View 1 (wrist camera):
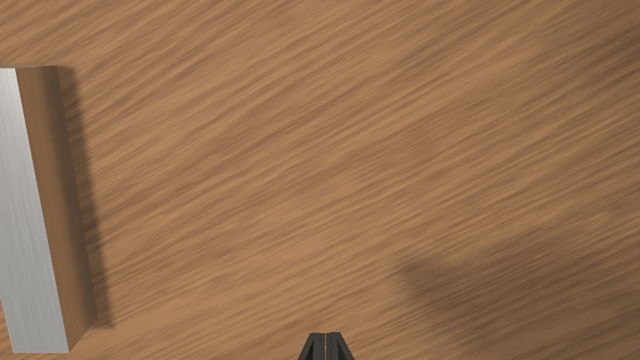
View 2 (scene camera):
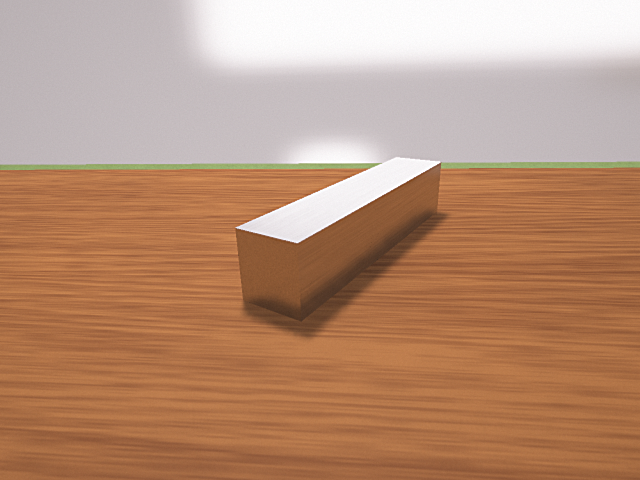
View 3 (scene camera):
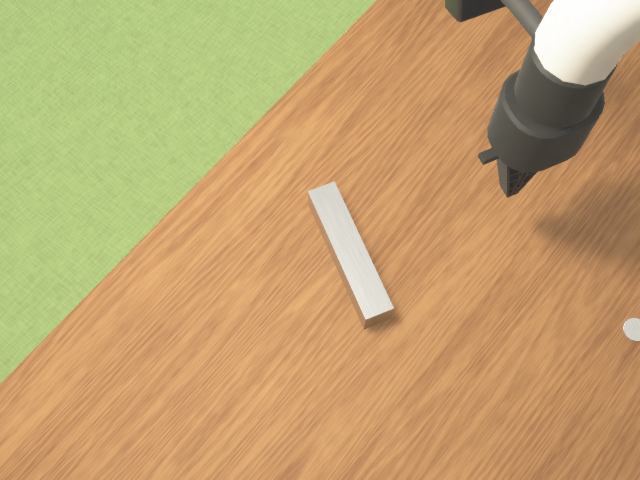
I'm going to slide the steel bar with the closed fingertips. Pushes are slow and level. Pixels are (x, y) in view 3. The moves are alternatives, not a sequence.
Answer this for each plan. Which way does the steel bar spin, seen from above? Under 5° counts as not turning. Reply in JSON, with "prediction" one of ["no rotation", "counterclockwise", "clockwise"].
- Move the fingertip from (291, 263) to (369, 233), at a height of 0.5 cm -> {"prediction": "clockwise"}
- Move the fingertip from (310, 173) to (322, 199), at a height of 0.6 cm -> {"prediction": "no rotation"}
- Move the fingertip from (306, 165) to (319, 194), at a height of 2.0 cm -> {"prediction": "no rotation"}
